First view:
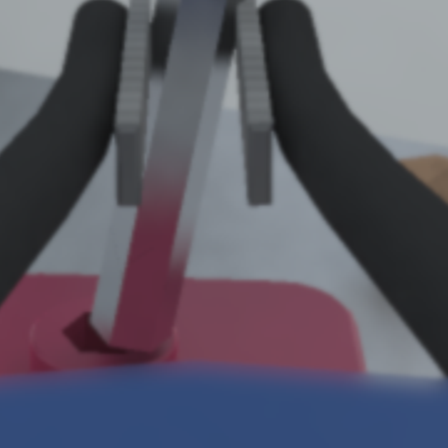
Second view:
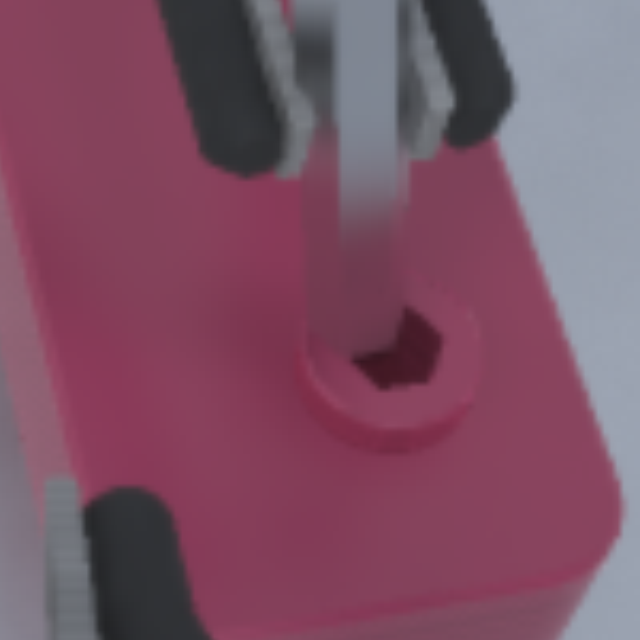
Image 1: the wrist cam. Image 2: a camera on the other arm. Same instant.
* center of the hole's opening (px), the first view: (104, 332)
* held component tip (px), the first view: (130, 333)
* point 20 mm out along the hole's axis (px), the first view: (107, 165)
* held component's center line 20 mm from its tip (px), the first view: (165, 166)
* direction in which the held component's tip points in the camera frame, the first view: [-0.19, 0.95, 0.25]
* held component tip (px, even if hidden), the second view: (356, 318)
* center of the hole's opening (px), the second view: (393, 345)
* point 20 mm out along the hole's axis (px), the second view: (433, 226)
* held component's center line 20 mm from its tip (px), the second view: (355, 204)
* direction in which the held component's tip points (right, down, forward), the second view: [0.15, 0.47, 0.87]
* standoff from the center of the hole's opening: 2 mm
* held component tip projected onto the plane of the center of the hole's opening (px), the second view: (354, 327)
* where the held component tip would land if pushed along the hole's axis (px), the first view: (129, 345)

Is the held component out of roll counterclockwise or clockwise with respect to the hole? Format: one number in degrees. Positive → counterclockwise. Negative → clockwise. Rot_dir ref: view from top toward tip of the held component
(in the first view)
0.0

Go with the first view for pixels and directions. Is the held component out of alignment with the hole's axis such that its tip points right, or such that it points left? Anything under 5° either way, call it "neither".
left

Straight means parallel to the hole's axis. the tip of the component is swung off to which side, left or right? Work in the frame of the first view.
left

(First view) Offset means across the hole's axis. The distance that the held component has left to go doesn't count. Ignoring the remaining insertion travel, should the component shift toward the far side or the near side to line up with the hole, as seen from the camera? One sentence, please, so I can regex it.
It should shift toward the far side.

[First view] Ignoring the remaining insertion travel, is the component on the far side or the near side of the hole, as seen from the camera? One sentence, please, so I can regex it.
It is on the near side.

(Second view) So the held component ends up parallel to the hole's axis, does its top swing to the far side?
yes

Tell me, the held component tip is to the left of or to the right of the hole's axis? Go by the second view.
left

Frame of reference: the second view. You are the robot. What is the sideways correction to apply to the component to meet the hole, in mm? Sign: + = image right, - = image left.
+4 mm

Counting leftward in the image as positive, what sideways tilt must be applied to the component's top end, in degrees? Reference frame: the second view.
-7.9°

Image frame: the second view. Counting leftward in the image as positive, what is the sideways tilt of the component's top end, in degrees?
7.9°
